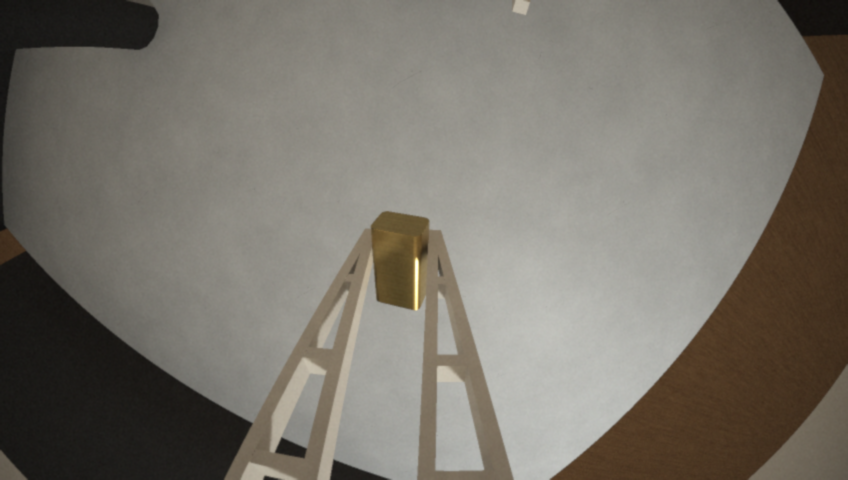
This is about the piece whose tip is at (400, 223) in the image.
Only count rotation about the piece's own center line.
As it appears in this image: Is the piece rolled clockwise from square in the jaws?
yes
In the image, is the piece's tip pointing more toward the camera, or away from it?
toward
